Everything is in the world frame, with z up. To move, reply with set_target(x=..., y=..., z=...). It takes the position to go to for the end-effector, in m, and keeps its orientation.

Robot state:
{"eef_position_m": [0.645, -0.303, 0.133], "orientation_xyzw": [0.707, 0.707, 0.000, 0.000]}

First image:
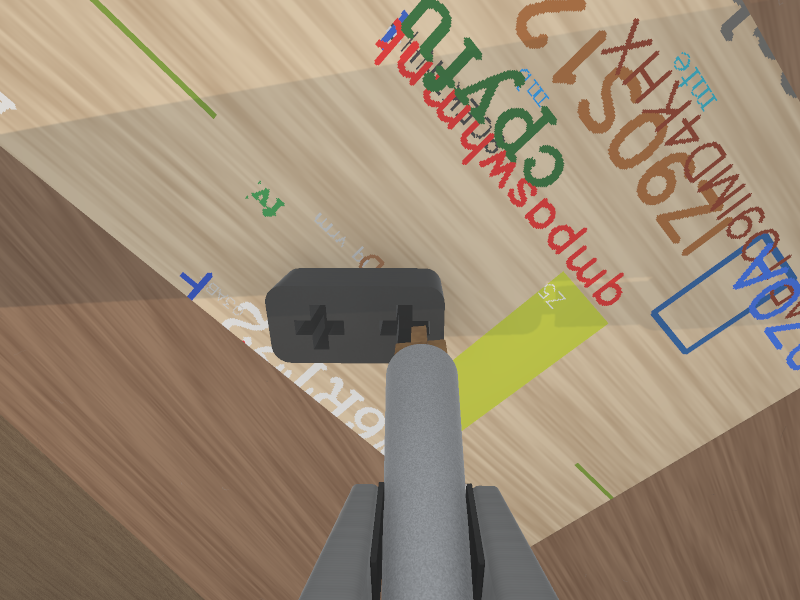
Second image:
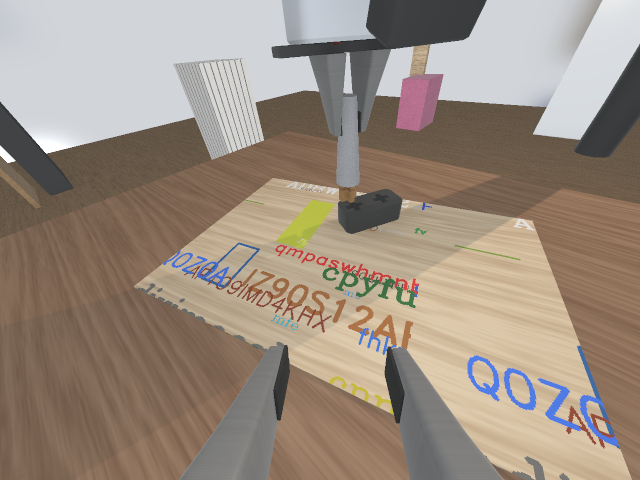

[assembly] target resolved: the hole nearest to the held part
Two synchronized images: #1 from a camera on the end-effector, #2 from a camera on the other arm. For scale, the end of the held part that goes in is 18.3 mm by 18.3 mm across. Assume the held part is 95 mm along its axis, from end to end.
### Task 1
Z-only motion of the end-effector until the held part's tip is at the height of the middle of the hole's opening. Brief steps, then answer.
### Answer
Now at [0.645, -0.303, 0.133]
Move by [0.000, 0.000, -0.009]
x: 0.645 + 0.000 = 0.645
y: -0.303 + 0.000 = -0.303
z: 0.133 - 0.009 = 0.124
Answer: set_target(x=0.645, y=-0.303, z=0.124)
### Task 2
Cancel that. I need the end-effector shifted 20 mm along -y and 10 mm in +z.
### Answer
set_target(x=0.645, y=-0.323, z=0.143)
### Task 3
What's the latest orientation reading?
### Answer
[0.707, 0.707, 0.000, 0.000]
